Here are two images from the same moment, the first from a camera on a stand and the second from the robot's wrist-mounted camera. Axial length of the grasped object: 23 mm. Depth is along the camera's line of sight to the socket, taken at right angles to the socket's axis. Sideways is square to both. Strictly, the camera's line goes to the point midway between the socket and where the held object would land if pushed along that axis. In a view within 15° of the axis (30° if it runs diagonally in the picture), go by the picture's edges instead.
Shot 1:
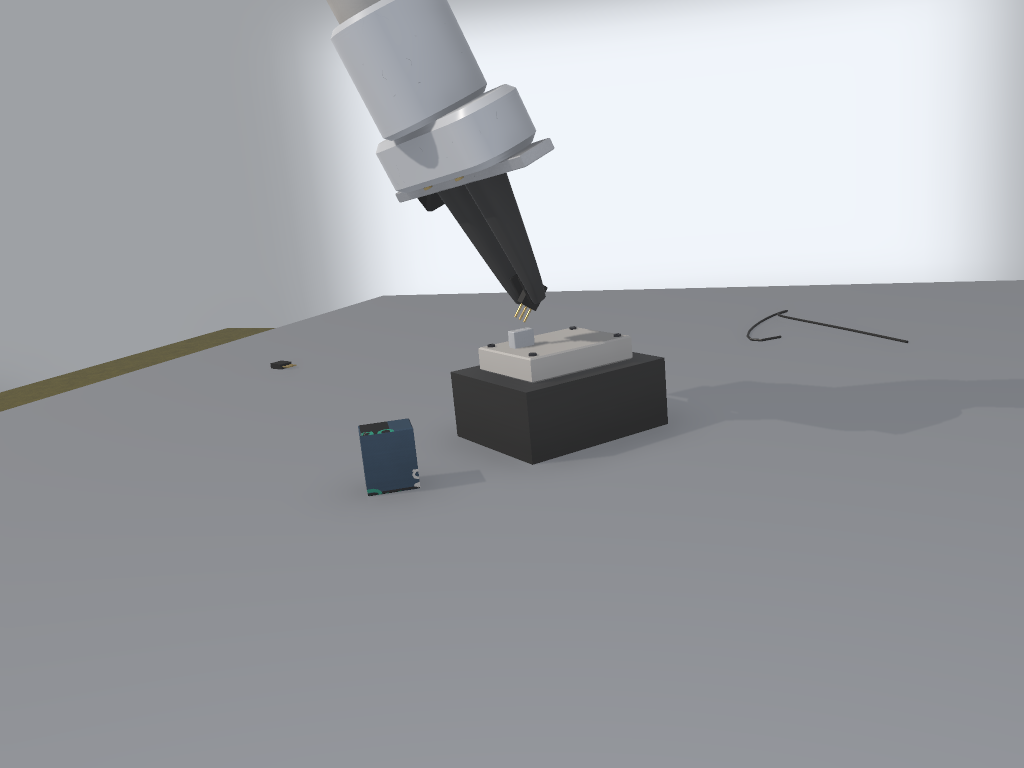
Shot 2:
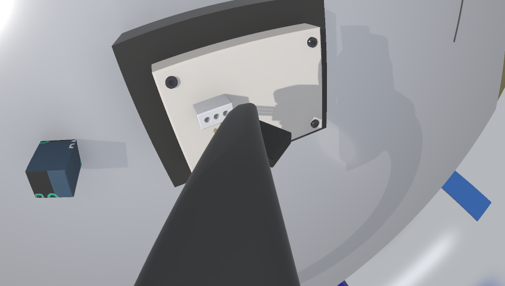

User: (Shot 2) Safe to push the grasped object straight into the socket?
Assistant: No. Tilt the grasped object's tail end 30 deg to the left and 18 deg nearer to the camera, pivoting on its leading end. Then guide it straight in.
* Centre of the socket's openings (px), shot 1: (520, 329)
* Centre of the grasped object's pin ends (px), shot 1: (519, 319)
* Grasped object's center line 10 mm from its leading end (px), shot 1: (527, 303)
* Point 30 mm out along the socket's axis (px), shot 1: (515, 276)
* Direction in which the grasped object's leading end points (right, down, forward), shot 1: [-0.46, 0.89, 0.03]
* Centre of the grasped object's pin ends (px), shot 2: (221, 123)
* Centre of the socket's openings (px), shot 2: (216, 116)
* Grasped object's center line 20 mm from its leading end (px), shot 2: (273, 146)
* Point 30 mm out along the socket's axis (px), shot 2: (247, 168)
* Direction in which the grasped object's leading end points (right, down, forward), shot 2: [-0.83, -0.36, 0.42]
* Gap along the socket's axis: 6 mm
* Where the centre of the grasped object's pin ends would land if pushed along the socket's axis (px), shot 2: (216, 116)
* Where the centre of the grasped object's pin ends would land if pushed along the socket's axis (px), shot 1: (520, 329)
